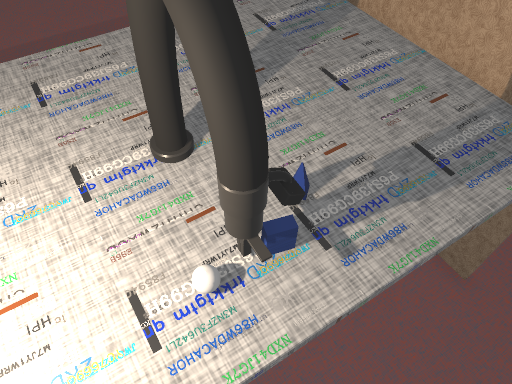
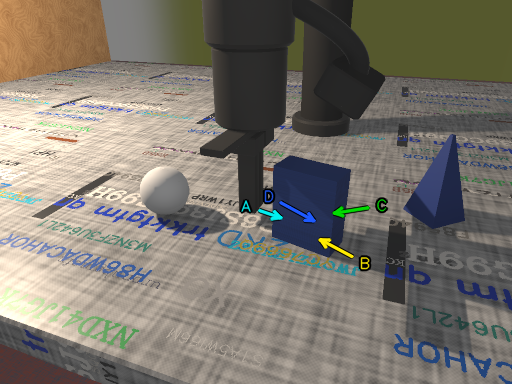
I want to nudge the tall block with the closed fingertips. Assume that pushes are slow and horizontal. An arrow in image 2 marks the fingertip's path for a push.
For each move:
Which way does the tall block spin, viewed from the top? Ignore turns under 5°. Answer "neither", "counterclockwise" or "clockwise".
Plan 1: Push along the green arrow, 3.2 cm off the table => clockwise
